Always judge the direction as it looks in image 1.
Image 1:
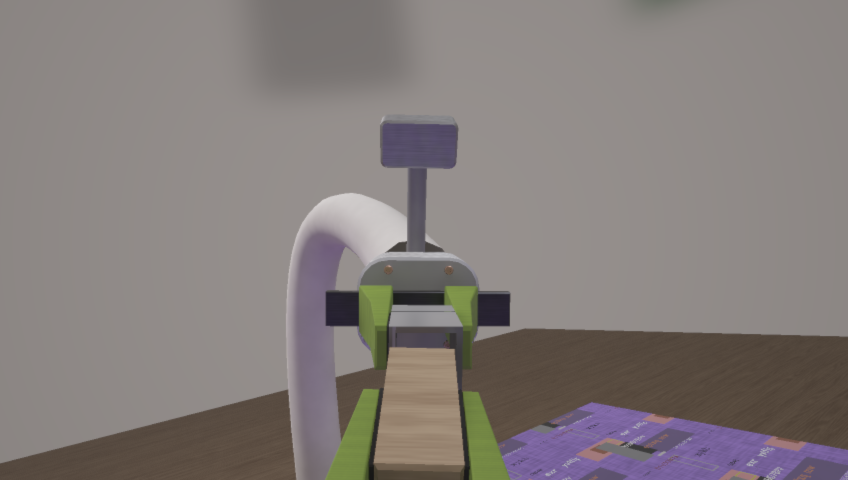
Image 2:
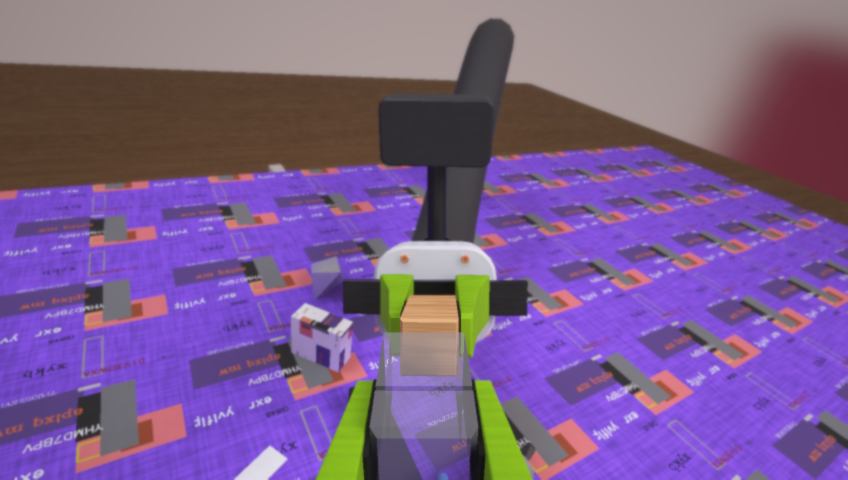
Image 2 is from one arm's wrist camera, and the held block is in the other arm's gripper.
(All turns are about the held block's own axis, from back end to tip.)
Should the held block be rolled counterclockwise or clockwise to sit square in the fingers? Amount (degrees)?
0.0 deg
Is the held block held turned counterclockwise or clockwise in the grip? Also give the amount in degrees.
0.0 deg
